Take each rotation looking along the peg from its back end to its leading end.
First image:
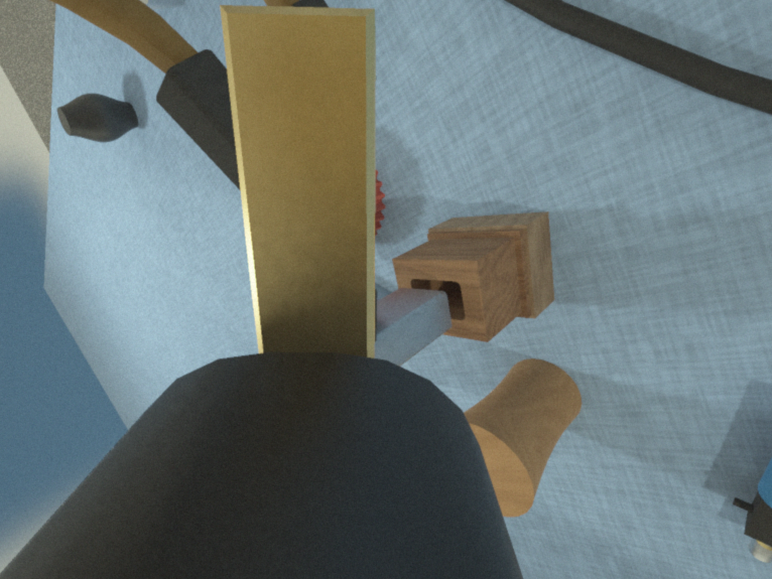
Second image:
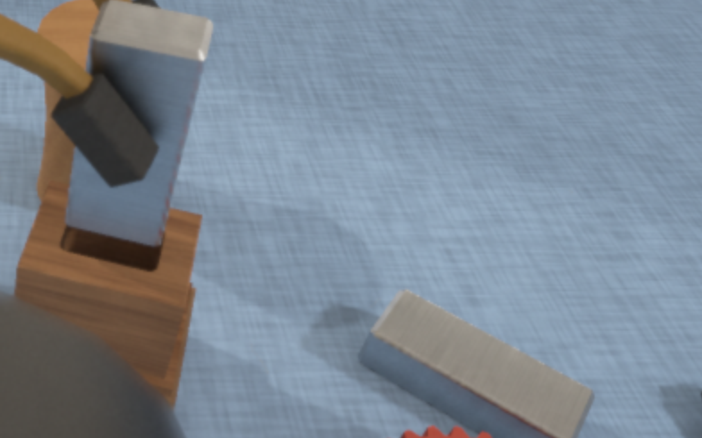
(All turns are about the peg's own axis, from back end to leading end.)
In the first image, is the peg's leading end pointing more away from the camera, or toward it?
away

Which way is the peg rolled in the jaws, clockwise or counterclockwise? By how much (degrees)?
counterclockwise, 9.7 degrees

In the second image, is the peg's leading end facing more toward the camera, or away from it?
away
